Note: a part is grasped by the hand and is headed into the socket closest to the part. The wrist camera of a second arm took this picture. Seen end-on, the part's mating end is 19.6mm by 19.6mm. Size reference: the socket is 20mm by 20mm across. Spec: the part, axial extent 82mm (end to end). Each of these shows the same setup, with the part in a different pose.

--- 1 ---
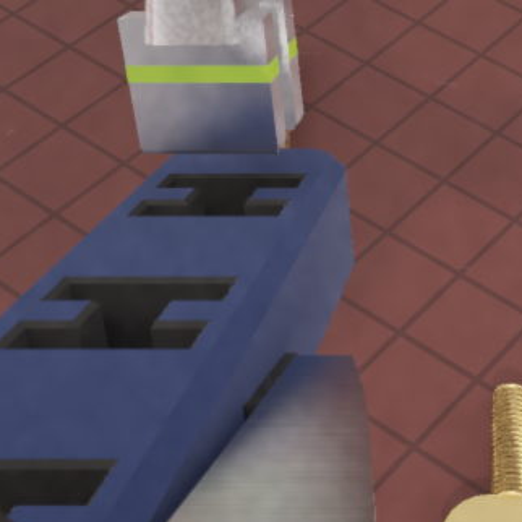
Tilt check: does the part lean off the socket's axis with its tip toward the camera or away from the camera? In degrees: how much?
1.0° away

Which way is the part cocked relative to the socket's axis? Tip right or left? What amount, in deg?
0.4° right
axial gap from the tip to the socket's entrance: 6.8 mm

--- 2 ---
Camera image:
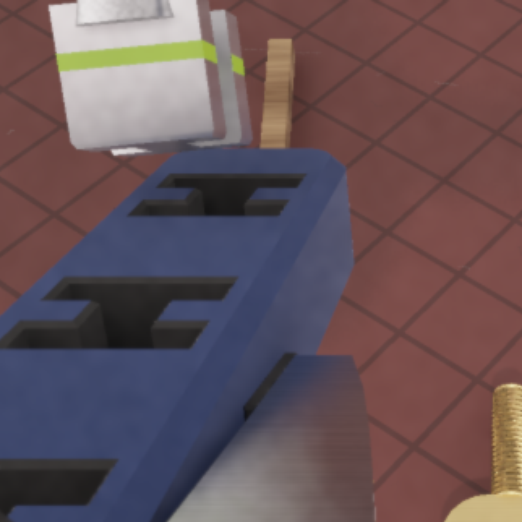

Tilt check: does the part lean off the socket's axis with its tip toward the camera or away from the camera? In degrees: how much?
19.0° toward
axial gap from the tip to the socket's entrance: 7.4 mm

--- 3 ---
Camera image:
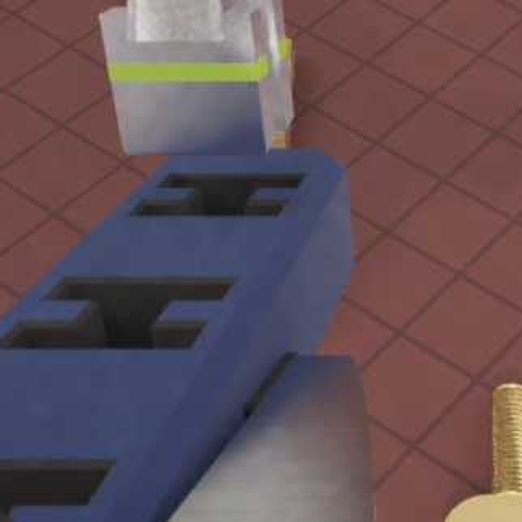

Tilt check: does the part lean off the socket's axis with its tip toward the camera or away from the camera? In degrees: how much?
0.0°

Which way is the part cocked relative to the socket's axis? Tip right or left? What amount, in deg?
0.0°
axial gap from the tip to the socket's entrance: 8.1 mm

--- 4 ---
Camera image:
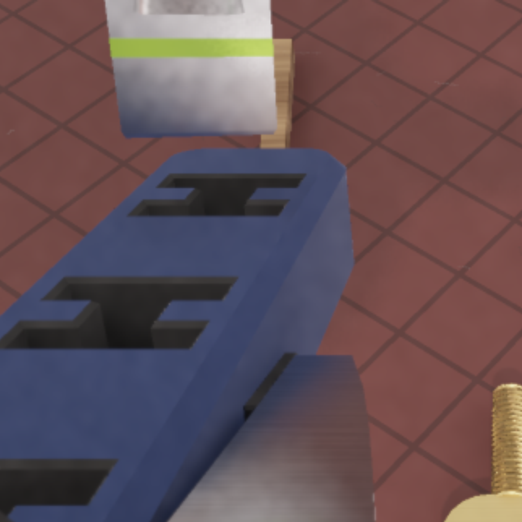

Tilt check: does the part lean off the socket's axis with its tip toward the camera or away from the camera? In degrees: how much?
0.9° away

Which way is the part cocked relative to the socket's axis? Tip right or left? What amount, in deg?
3.0° left
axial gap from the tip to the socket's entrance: 12.6 mm

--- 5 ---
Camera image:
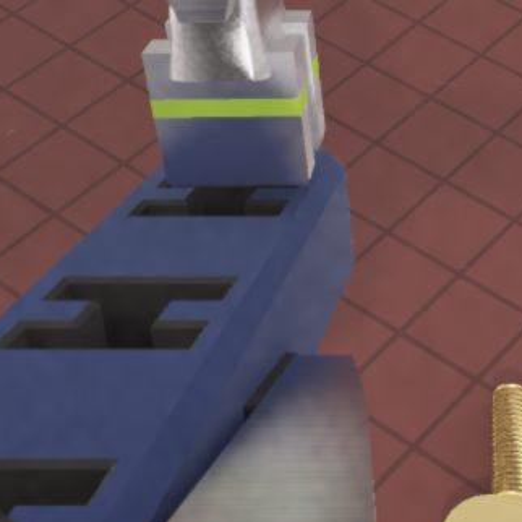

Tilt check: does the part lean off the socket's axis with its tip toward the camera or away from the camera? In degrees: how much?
6.3° away

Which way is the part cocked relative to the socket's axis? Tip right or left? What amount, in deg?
1.5° right
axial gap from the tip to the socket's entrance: 4.9 mm
